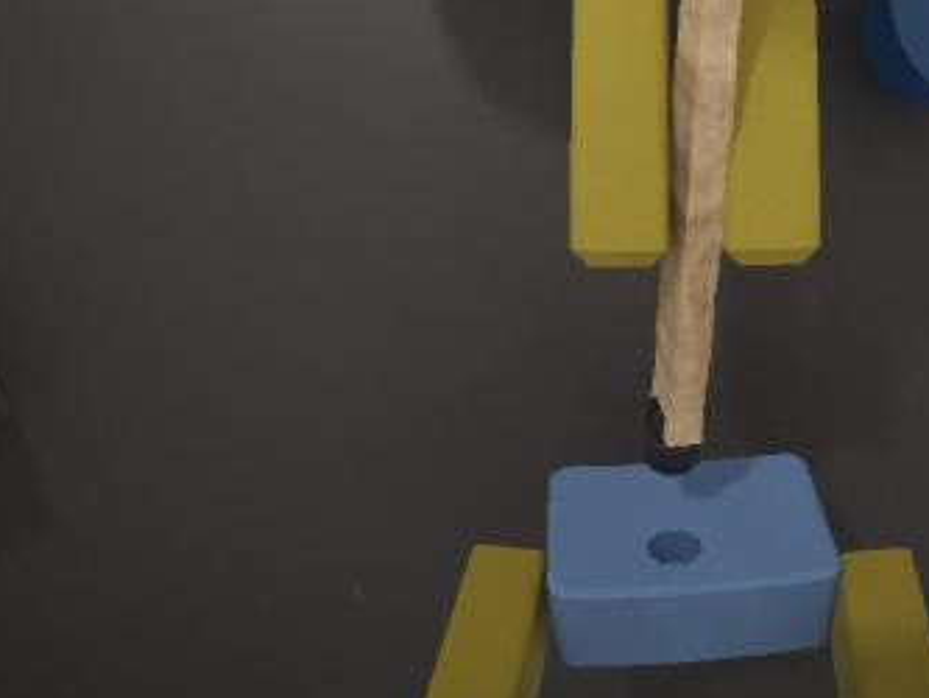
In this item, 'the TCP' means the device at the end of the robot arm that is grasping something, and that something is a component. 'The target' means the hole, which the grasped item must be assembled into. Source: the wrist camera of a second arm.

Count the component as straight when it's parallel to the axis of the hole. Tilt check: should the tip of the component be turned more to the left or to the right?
right
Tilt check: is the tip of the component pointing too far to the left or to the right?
left
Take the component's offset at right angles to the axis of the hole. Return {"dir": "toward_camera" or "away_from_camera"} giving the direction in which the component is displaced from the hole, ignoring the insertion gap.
{"dir": "away_from_camera"}
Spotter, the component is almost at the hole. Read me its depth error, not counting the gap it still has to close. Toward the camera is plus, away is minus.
-4.4 mm
